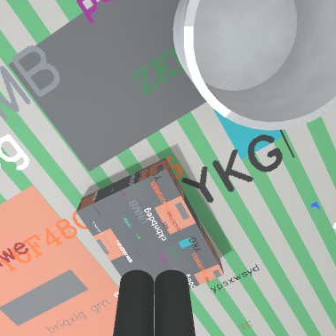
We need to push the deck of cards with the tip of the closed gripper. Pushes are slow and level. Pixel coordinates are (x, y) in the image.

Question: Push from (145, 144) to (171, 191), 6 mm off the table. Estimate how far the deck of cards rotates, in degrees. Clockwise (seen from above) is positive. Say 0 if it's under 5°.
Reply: 21
